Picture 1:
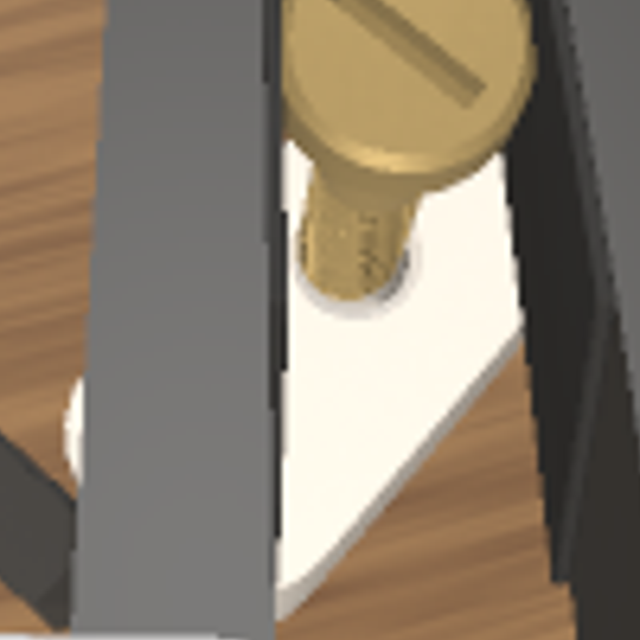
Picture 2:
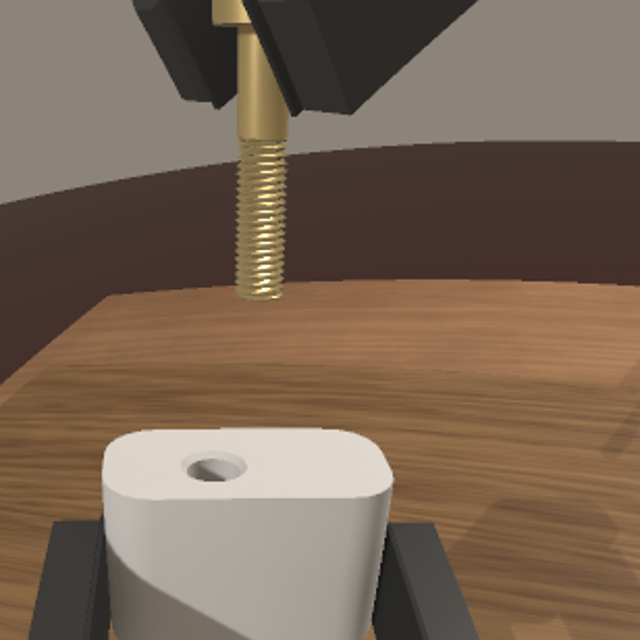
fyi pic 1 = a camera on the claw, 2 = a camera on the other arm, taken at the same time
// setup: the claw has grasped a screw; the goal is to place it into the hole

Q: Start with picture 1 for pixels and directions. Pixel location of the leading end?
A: x=347, y=251

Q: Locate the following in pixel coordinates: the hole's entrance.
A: x=356, y=255

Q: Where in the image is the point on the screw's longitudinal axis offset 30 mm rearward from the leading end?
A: x=392, y=94

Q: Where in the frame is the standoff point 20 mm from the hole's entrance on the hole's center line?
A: x=377, y=174

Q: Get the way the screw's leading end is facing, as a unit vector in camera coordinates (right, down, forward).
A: [-0.01, 0.29, 0.96]

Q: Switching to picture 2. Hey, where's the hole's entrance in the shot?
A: x=213, y=465

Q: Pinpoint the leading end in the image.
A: x=259, y=294

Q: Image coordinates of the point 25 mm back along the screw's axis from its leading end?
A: x=263, y=91

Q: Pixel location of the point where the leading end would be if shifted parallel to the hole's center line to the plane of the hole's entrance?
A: x=252, y=458

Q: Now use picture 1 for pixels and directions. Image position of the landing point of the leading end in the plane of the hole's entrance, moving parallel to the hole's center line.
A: x=327, y=333

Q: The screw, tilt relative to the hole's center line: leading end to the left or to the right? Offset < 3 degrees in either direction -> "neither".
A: neither

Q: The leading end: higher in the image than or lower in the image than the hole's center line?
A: Lower
